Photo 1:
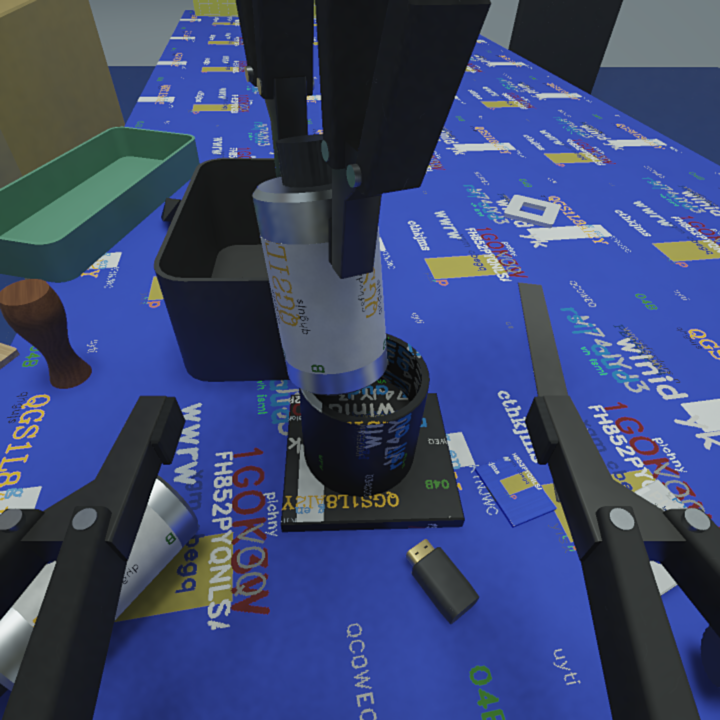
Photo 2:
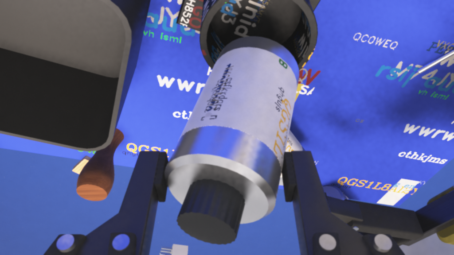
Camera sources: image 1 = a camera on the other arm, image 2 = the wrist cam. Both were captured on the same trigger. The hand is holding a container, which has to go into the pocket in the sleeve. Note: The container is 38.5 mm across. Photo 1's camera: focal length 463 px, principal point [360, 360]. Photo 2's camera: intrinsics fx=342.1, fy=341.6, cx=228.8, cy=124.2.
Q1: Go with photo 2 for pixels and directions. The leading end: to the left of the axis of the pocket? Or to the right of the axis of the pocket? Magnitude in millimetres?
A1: left, 2 mm

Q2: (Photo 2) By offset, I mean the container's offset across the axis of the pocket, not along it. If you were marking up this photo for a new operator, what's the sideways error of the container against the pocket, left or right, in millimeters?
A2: Left, 2 mm

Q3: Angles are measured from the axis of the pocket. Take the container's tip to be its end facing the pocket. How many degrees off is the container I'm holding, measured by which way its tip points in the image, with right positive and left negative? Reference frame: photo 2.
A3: 14.5°

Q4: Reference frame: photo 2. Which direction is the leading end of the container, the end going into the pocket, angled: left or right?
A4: right

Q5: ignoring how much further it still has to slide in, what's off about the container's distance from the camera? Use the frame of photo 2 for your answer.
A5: it's too far
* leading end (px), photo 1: [338, 369]
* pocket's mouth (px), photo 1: [364, 371]
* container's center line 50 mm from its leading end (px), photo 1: [321, 243]
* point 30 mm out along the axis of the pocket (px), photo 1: [367, 313]
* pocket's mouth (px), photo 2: [258, 41]
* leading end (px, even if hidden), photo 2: [257, 70]
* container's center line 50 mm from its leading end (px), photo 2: [231, 151]
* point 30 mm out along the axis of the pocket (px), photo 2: [262, 83]
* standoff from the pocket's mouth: 6 mm
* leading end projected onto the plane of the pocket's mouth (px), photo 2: [257, 62]
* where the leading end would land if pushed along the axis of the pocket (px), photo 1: [338, 379]

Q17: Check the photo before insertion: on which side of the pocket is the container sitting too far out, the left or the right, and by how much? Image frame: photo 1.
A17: The left, 10 mm

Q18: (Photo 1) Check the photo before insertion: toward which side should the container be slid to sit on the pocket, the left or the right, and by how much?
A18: The right, 10 mm
